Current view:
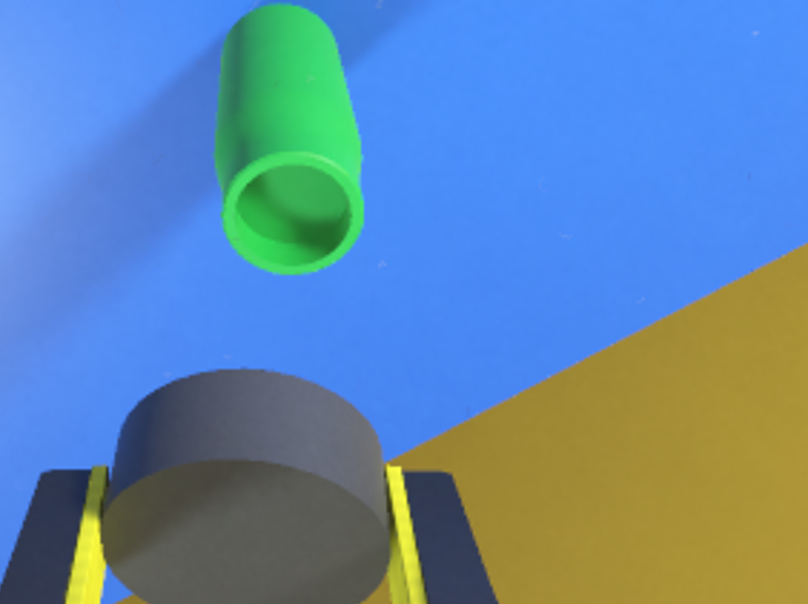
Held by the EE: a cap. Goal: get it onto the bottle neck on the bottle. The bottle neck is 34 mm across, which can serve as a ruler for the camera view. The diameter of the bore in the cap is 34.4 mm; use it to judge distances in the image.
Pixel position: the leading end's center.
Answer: (249, 457)
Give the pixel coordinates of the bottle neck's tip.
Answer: (292, 216)
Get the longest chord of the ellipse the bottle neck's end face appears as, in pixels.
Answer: 138
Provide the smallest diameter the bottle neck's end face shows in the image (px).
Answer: 118
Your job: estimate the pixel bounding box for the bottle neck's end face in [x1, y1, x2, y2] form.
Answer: [224, 155, 361, 274]
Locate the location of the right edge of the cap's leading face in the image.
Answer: (382, 460)
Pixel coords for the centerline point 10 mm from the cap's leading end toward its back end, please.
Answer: (245, 524)
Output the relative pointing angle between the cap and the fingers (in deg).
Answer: 9
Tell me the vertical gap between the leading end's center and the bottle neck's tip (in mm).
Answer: 85.5
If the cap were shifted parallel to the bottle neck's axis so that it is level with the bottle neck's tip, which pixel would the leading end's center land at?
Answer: (249, 168)
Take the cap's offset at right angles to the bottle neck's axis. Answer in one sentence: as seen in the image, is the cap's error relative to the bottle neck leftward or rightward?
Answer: Its error is leftward.
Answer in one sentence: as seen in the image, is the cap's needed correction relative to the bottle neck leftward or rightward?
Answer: Its needed correction is rightward.
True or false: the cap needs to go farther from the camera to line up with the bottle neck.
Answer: True
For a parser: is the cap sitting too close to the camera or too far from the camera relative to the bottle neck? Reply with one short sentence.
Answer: It is too close to the camera.
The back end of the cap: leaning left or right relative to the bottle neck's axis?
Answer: left
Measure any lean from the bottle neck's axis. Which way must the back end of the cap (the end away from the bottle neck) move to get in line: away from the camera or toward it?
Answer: Toward it
